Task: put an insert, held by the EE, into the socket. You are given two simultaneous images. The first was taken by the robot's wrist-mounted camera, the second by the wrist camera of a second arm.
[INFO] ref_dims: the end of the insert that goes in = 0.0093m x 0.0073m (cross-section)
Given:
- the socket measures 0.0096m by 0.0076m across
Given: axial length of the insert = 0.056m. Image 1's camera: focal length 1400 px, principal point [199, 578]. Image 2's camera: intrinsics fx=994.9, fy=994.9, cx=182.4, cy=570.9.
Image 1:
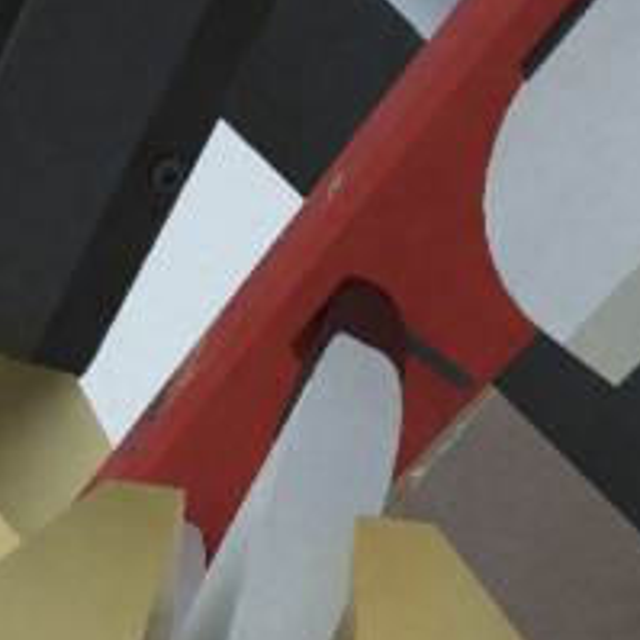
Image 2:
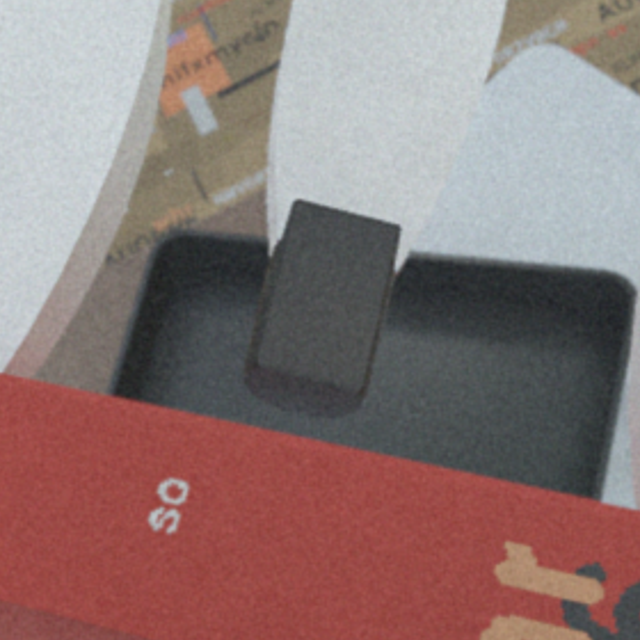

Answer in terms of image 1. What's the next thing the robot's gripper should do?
Tilt the insert's back end 4° right and 4° to the far side, pivoting on its leading end. Roll it 11° clockwise, as seen from its back end. Shift the insert 0.7 mm left and 1.5 mm to the far side. Then slide it straight in.
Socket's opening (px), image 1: [344, 329]
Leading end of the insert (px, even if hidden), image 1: [350, 345]
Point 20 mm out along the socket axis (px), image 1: [324, 446]
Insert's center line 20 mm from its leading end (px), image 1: [315, 451]
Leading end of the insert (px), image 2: [302, 392]
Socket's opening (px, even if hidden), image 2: [304, 471]
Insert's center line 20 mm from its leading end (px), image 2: [359, 154]
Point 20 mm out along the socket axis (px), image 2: [368, 238]
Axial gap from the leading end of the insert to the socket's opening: 6.0 mm
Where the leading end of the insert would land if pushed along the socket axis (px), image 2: [281, 465]
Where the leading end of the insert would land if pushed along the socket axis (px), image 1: [355, 314]
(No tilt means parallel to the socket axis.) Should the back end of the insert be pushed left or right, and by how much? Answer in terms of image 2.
Right, 2°
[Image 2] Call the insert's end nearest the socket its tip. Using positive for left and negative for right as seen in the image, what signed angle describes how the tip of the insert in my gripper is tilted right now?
-2°
